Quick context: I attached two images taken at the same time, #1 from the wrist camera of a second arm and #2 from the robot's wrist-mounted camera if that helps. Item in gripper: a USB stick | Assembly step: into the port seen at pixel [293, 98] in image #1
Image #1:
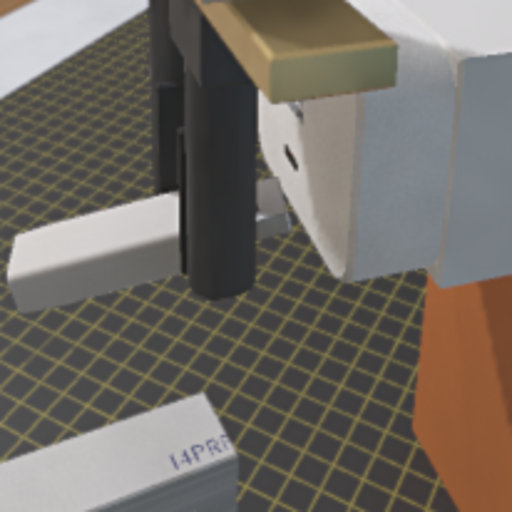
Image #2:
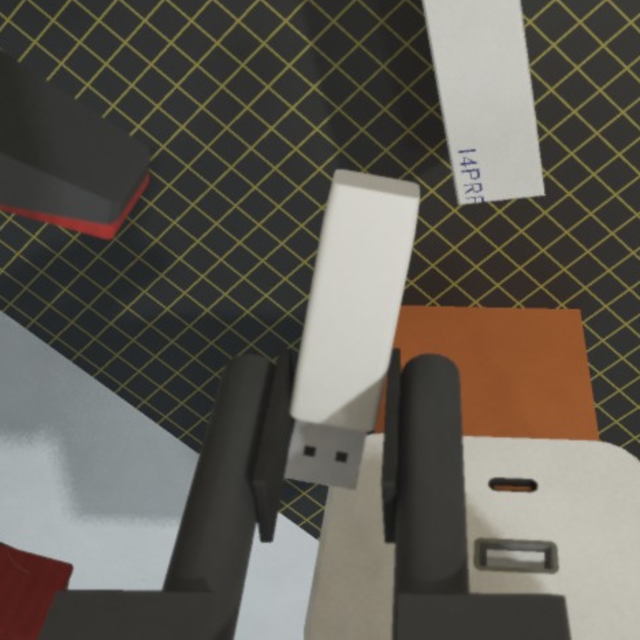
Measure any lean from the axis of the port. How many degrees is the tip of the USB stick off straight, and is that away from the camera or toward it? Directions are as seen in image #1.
18°, toward the camera
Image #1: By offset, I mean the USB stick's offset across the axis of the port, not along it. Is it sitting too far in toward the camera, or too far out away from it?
Too far in toward the camera
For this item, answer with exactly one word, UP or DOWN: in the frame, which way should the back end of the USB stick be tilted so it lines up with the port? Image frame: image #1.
UP
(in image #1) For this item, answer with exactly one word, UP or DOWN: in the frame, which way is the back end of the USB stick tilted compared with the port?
DOWN
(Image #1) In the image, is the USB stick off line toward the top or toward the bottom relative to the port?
Toward the bottom
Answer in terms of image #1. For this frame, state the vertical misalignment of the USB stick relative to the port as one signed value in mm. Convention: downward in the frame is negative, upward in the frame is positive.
-20.1 mm
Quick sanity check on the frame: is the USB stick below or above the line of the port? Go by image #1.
Below
